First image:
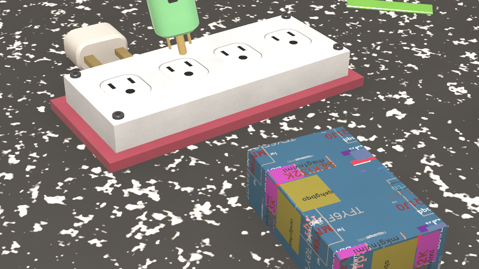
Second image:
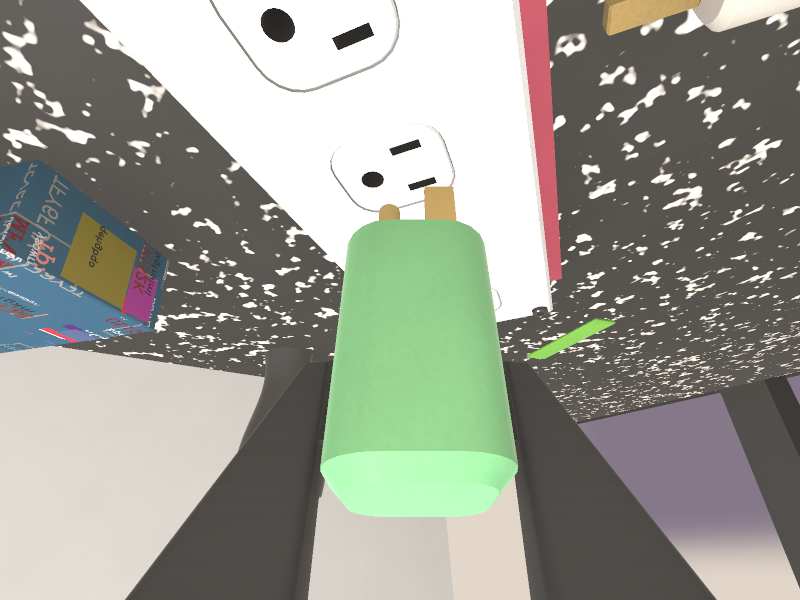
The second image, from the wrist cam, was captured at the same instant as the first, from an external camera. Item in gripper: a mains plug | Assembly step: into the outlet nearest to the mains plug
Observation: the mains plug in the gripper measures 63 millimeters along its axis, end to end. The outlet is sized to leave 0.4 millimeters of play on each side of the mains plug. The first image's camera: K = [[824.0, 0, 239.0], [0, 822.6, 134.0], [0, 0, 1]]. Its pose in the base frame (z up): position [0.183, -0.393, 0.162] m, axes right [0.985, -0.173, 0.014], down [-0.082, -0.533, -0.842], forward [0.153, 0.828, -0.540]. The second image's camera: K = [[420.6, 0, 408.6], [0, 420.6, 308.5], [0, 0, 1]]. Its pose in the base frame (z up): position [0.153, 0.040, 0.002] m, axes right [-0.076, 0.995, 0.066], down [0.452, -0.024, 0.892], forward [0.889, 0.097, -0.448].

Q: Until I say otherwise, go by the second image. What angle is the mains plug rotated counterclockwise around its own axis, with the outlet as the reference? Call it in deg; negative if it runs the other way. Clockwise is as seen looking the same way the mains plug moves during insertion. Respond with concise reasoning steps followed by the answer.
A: Across its tip, its midline runs from [379, 210] to [450, 210]
Matched to the outlet, that would run from [382, 220] to [448, 201]
So it's rolled about 20° clockwise
So: -20

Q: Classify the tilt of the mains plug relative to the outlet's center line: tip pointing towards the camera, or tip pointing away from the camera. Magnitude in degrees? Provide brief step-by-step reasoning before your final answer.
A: If it were straight, the mains plug would be seen about 50° from end-on
It's seen about 40° from end-on
Its back end leans 50 - 40 = 10° towards the camera, so its tip points away from the camera
So: Away, 10°

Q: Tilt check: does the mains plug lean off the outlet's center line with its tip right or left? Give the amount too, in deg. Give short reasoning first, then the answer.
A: Tip at [414, 210]
50 mm back along its center line: [417, 415]
If it were straight, that would be at [435, 430]
The difference has a component of 16.6 px left
At about 5.87 px/mm, that's 16.6 / 5.87 = 2.8 mm
Its back end leans asin(2.8 / 50) = 3° that way, so its tip points right
So: Right, 3°
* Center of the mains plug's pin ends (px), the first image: [181, 48]
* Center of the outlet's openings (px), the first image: [183, 69]
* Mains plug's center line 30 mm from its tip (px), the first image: [171, 5]
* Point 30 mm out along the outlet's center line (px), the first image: [182, 24]
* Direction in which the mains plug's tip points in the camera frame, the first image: [0.14, 0.77, 0.62]
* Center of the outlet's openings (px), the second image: [394, 172]
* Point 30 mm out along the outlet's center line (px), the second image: [401, 277]
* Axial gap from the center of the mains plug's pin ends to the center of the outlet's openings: 12.4 mm
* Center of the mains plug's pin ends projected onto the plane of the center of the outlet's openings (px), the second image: [411, 170]
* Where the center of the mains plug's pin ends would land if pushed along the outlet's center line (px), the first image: [181, 66]

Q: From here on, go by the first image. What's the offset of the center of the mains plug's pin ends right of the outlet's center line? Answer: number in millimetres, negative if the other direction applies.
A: -1.1

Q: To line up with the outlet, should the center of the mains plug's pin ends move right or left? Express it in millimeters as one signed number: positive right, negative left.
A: +1.1
